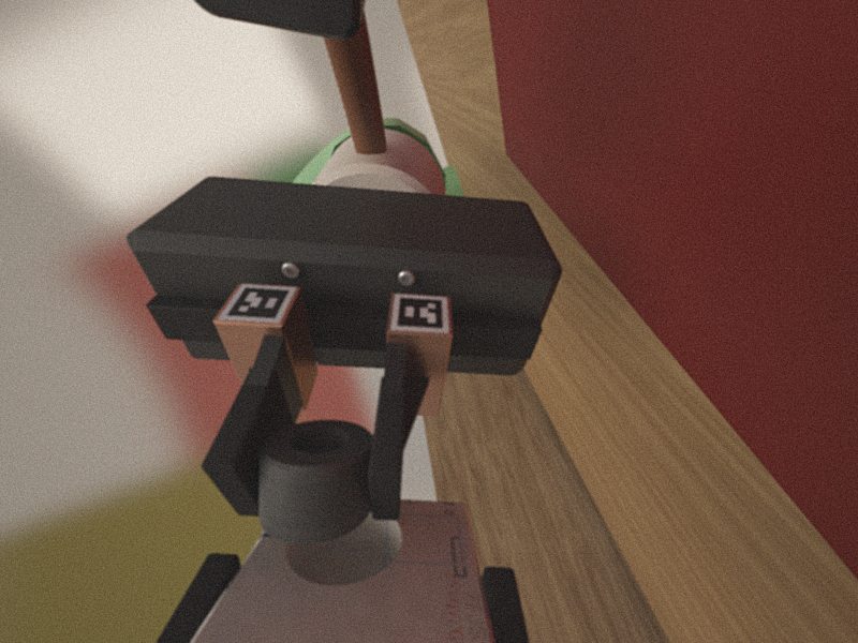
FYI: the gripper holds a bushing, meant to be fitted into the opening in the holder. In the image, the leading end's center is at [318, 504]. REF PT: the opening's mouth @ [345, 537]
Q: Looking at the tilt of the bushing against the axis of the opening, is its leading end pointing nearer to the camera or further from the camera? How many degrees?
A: 1° further

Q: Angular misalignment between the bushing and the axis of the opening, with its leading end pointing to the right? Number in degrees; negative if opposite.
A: +1

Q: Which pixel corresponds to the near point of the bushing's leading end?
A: [314, 543]

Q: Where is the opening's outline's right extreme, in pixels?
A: [401, 531]

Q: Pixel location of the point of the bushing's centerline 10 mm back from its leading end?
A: [319, 464]

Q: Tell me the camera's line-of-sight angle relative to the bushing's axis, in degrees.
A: 56

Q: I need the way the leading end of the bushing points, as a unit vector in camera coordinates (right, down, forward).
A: [-0.06, 0.99, 0.10]

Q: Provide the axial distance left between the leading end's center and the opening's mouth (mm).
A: 9

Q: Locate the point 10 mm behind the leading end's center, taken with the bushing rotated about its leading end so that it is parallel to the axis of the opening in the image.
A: [320, 463]

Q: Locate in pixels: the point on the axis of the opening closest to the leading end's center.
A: [347, 503]

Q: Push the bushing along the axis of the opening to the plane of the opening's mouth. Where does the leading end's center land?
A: [317, 538]
